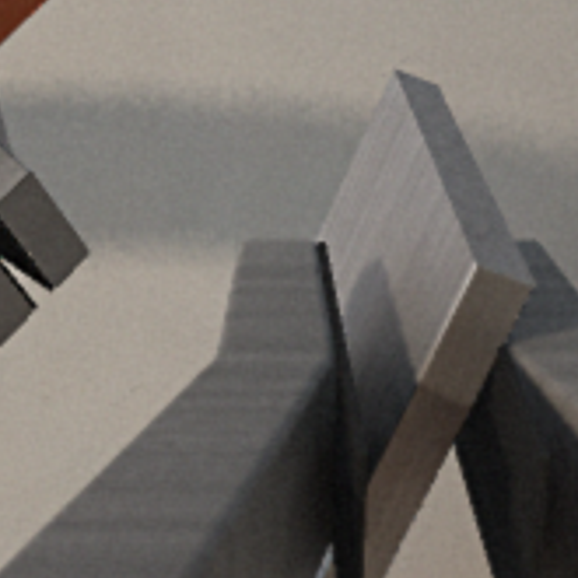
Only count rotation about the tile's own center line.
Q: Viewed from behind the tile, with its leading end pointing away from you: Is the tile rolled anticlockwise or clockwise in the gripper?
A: Clockwise
